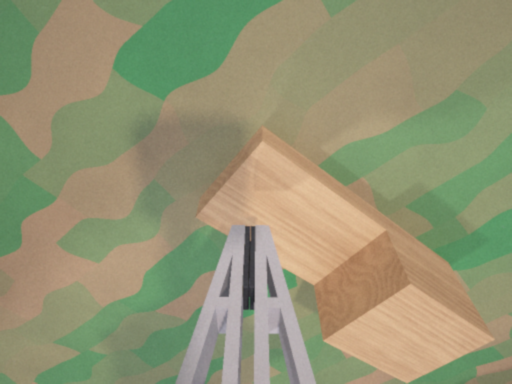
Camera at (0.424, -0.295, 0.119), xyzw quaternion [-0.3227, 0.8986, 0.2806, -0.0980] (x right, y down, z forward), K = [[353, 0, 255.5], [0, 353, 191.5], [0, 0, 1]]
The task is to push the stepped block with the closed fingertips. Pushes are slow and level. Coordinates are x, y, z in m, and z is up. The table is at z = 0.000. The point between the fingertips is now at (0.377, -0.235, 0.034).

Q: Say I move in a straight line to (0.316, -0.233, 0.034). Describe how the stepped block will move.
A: It slides along with almost no turn.
